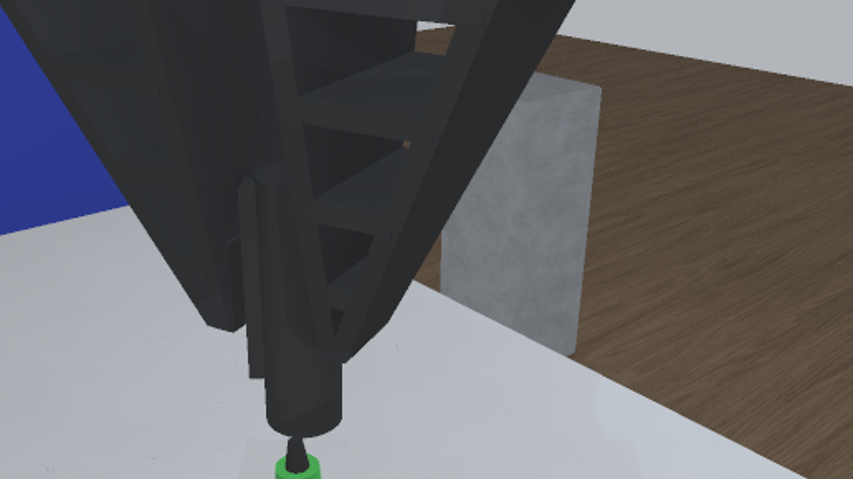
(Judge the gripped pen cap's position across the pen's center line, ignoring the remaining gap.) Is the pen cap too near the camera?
No
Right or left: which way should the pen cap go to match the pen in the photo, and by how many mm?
Left, 1.9 mm
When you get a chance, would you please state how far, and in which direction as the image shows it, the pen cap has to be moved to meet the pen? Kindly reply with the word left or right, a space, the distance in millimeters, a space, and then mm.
left 1.9 mm
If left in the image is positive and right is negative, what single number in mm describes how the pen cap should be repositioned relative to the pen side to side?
+1.9 mm
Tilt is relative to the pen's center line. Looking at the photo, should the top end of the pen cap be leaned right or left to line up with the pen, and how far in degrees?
Left, 2°
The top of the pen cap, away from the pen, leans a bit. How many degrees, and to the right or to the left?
2° to the right
